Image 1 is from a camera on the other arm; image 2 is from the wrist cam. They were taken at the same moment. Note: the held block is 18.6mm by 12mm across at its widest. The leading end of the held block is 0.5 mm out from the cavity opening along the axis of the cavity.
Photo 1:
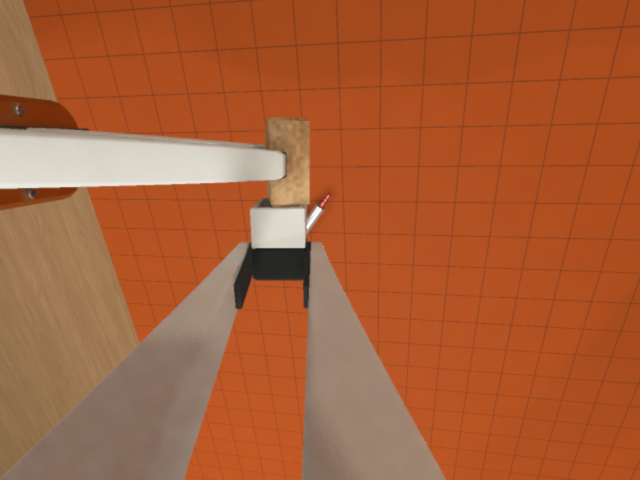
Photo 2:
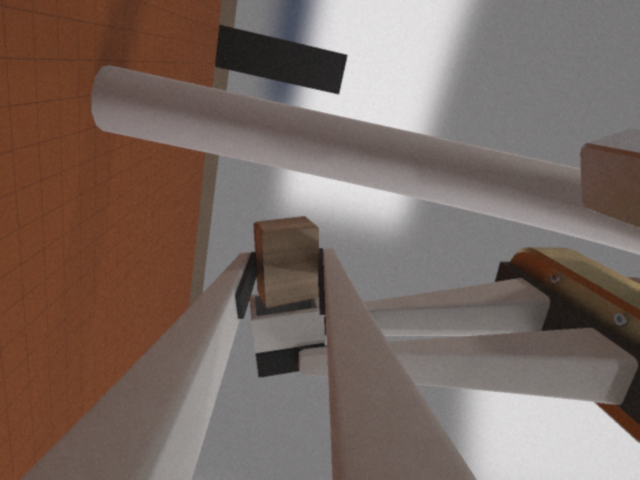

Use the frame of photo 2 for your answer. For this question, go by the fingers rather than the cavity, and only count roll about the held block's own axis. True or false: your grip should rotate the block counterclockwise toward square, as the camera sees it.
False
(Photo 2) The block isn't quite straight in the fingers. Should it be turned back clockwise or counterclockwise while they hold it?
It should be turned back clockwise, 21 degrees.
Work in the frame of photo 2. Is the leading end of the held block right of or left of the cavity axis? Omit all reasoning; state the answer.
right
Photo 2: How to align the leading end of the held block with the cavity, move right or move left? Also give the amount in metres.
left, 0.0012 m
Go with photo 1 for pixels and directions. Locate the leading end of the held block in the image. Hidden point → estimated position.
[287, 201]
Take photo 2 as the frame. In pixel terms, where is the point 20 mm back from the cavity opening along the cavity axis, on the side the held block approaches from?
[280, 247]
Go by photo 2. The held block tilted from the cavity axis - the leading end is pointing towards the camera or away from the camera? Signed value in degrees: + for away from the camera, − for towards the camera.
-1
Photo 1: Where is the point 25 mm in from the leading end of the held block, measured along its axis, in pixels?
[285, 123]
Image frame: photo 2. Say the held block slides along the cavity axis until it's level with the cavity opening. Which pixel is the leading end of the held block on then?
[288, 297]
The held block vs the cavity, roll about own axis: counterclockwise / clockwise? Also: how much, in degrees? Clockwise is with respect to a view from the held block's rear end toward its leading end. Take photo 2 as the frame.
counterclockwise, 10°
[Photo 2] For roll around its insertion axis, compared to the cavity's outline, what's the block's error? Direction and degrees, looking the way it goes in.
Counterclockwise 10°
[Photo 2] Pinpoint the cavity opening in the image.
[284, 301]
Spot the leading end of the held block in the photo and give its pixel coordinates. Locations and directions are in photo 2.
[287, 296]
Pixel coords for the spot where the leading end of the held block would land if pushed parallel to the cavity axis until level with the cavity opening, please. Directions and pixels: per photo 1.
[287, 203]
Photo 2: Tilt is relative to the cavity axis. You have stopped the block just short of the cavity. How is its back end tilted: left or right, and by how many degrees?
Right, 3°
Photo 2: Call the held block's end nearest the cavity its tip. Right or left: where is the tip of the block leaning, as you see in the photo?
left
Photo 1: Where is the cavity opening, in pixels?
[280, 202]
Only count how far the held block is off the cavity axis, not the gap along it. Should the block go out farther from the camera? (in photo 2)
No
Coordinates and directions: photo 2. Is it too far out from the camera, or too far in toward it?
Too far out from the camera, 2.5 mm.
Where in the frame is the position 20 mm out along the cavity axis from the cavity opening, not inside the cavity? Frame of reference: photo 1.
[278, 141]
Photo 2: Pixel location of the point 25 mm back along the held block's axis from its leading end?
[285, 228]
